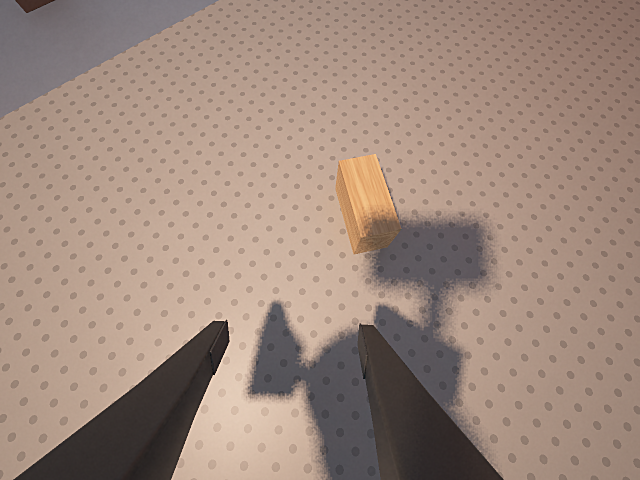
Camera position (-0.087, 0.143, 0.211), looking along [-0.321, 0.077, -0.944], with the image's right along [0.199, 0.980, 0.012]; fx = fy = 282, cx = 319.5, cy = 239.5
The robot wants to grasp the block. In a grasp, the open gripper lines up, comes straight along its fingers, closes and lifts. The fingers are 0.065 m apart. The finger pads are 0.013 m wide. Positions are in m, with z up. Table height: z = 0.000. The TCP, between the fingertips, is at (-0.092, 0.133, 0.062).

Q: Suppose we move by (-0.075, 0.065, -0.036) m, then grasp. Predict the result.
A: It's held firmly, and lifts cleanly.

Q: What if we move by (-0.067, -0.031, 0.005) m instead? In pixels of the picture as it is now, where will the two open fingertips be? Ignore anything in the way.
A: (158, 217) and (276, 220)

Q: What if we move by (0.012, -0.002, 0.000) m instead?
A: (226, 356) and (359, 359)

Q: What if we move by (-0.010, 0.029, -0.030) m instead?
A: (288, 304) and (393, 307)

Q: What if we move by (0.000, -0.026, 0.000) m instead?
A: (175, 341) and (307, 344)
